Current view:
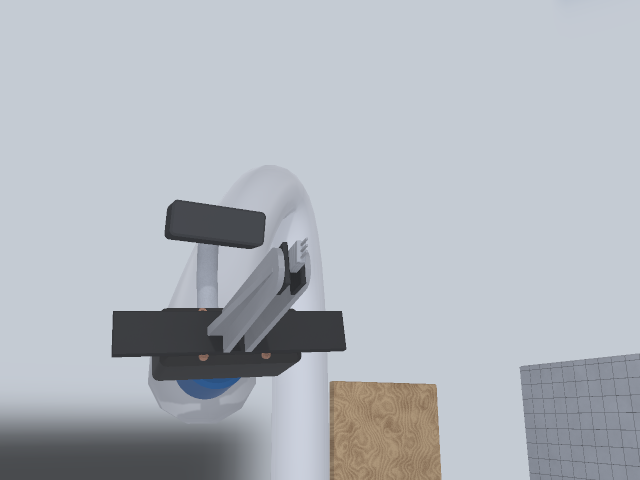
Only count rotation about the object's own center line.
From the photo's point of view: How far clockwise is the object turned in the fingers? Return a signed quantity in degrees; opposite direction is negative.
5
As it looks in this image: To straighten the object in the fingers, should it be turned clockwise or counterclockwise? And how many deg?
counterclockwise, 5°
